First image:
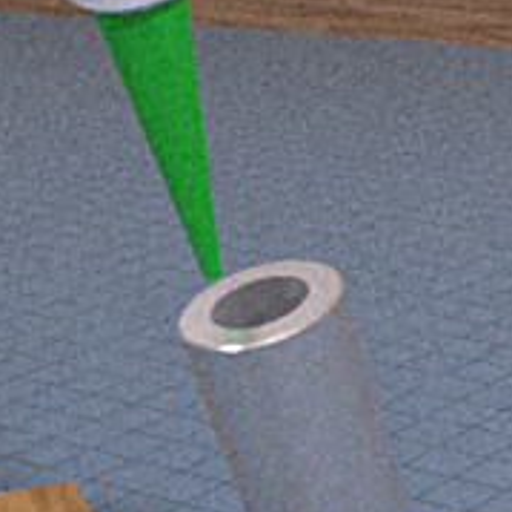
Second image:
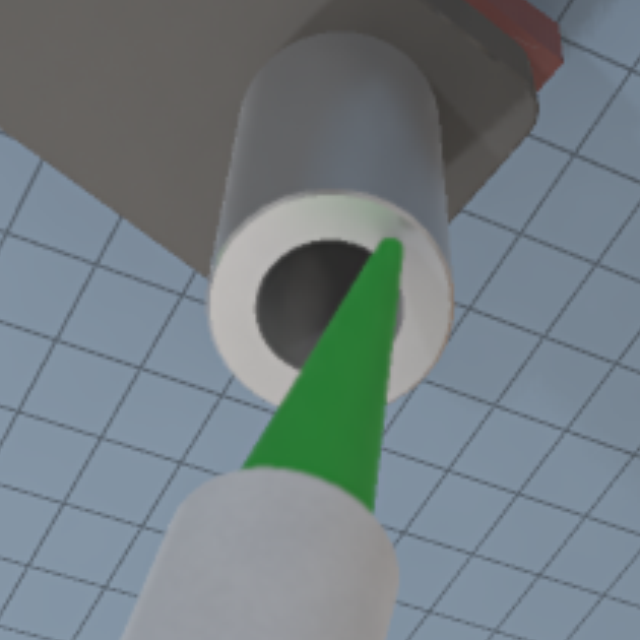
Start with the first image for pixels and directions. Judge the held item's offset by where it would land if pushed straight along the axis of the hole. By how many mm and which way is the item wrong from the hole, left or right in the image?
4.7 mm left
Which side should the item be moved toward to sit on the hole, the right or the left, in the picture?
right
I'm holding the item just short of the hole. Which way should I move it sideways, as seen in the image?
Right.
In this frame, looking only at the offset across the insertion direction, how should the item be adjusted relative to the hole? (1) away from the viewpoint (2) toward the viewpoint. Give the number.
2
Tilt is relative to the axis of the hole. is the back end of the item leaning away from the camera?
no
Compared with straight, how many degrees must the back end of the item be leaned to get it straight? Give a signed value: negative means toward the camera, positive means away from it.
+12°
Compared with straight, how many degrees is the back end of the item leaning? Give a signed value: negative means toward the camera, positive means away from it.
-12°
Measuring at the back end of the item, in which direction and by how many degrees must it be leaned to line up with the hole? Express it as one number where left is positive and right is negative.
+3°
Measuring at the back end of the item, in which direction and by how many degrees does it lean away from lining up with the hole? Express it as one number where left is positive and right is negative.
-3°
